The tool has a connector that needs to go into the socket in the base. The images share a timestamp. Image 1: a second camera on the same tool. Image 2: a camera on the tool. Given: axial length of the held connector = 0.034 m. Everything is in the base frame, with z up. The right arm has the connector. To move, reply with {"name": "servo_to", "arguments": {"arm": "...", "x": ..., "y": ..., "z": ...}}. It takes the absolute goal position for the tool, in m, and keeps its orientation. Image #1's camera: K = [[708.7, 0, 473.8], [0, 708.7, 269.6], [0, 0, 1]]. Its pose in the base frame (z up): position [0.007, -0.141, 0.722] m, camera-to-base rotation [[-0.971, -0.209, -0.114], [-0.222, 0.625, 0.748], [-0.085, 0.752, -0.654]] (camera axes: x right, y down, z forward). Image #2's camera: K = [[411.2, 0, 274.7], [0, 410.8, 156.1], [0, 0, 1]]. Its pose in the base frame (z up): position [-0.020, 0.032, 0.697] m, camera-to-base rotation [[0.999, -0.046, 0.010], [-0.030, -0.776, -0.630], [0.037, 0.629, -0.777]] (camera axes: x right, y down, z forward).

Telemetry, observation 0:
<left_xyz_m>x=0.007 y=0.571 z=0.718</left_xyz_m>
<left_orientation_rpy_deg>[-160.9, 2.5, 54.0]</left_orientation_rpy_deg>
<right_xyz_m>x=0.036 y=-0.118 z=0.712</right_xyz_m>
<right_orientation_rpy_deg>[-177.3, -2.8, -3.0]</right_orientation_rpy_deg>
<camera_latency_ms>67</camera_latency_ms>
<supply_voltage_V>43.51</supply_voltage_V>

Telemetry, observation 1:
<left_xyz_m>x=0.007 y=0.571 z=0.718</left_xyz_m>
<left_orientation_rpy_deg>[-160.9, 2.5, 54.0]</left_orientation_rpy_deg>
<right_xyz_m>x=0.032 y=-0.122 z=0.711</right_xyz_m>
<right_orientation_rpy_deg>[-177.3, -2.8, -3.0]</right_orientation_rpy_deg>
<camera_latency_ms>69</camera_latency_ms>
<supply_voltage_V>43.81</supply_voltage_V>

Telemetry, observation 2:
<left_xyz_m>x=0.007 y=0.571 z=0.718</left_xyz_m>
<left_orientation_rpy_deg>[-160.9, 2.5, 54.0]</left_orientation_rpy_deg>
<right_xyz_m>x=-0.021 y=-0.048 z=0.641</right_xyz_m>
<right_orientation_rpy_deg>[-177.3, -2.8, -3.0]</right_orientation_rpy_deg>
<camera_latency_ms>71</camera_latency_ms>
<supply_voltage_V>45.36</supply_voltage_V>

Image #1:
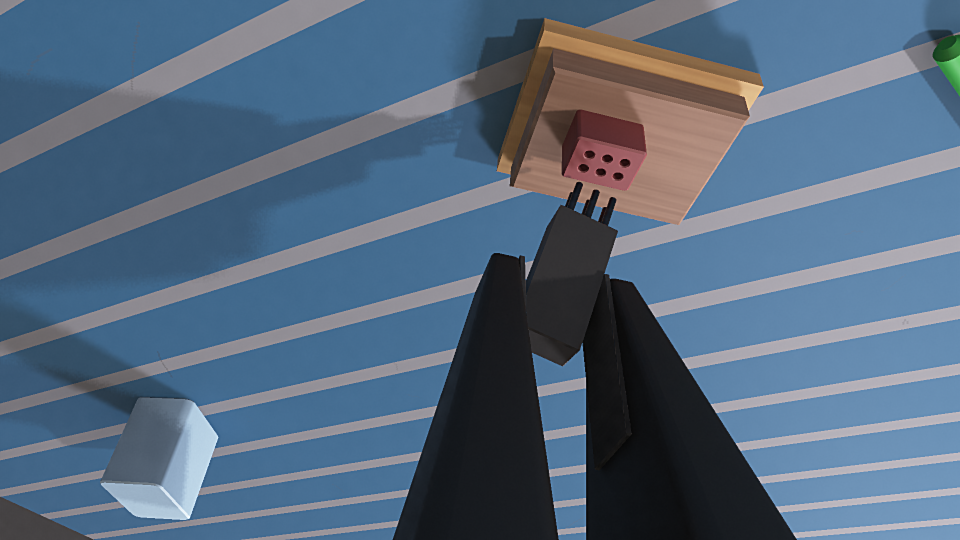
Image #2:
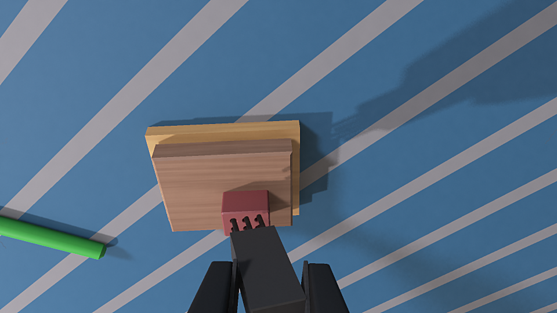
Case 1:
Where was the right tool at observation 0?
x=0.036 y=-0.118 z=0.712
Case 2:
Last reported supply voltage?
45.36 V
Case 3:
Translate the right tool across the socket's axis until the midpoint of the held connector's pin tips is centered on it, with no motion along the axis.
{"name": "servo_to", "arguments": {"arm": "right", "x": -0.021, "y": -0.053, "z": 0.641}}
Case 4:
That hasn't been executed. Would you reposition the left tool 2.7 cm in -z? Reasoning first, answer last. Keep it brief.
Now at x=0.007 y=0.571 z=0.718
Move by x=0.000 y=0.000 z=-0.027
x: 0.007 + 0.000 = 0.007
y: 0.571 + 0.000 = 0.571
z: 0.718 - 0.027 = 0.691
So: {"name": "servo_to", "arguments": {"arm": "left", "x": 0.007, "y": 0.571, "z": 0.691}}
